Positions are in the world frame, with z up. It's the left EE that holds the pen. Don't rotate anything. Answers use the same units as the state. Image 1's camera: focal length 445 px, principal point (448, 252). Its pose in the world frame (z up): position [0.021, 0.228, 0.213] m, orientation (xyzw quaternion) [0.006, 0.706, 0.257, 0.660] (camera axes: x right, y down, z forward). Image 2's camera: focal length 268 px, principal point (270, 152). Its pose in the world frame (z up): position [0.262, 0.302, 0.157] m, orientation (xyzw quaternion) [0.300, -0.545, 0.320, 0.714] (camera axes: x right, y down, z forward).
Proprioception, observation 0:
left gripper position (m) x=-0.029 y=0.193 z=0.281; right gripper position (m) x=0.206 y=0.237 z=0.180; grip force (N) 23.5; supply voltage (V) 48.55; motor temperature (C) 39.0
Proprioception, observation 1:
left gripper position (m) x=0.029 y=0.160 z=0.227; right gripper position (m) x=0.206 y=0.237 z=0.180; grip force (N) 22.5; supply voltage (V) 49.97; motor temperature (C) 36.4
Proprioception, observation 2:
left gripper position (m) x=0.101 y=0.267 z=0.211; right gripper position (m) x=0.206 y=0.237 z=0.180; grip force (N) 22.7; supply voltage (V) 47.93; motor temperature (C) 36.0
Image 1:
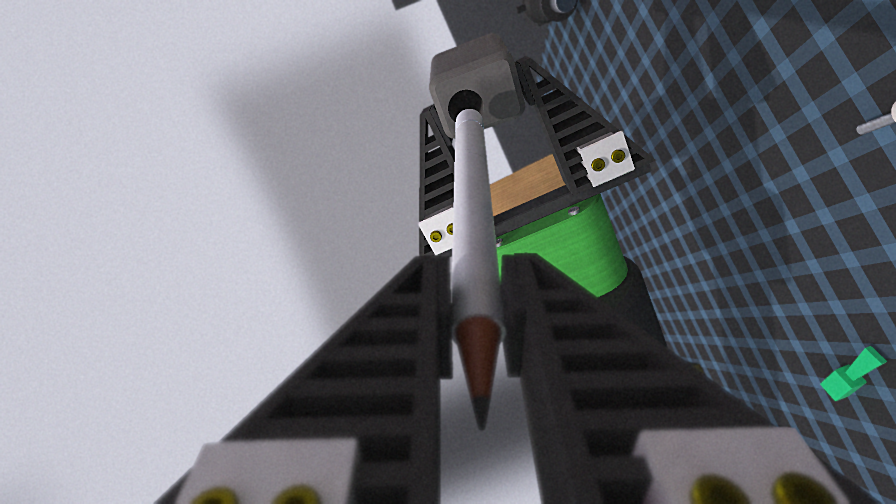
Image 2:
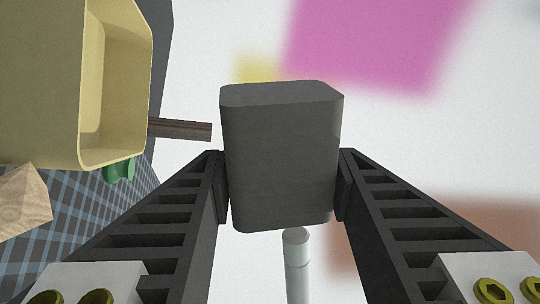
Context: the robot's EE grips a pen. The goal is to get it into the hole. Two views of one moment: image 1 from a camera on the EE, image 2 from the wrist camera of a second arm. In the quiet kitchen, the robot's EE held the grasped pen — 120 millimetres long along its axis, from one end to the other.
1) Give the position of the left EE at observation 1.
x=0.029 y=0.160 z=0.227
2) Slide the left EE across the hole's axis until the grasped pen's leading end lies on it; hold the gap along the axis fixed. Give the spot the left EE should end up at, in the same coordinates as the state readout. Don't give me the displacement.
x=0.101 y=0.265 z=0.211
